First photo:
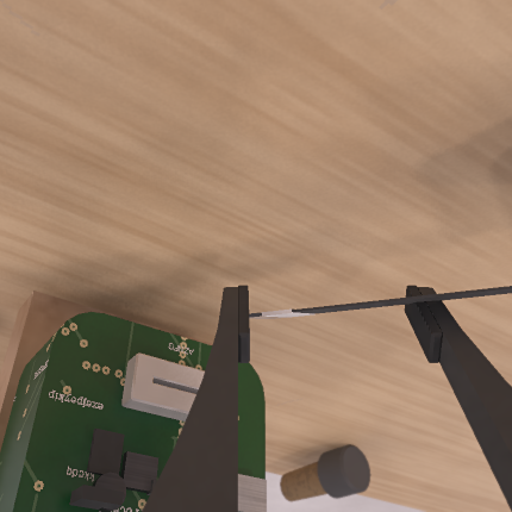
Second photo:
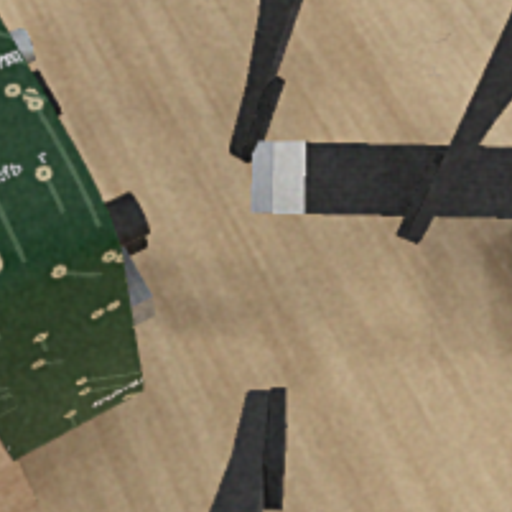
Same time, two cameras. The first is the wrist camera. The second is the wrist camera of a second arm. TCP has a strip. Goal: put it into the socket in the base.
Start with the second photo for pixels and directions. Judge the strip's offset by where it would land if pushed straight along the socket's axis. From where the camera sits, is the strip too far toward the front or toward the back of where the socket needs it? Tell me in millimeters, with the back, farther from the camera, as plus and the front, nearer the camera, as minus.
+3.7 mm

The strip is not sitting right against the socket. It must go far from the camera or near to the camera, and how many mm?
Near to the camera, by 3.7 mm.

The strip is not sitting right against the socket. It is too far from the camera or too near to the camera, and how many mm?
Too far from the camera, by 3.7 mm.

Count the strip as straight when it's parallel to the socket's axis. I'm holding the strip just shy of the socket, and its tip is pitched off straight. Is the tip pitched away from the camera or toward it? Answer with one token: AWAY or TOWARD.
AWAY

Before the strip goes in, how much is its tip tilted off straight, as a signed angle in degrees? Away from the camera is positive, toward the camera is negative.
+21°

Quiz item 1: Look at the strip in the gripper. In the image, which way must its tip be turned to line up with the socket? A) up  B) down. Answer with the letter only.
B

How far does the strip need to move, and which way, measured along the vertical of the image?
1.7 mm toward the top

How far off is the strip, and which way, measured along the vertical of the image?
1.7 mm toward the bottom

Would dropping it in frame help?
No
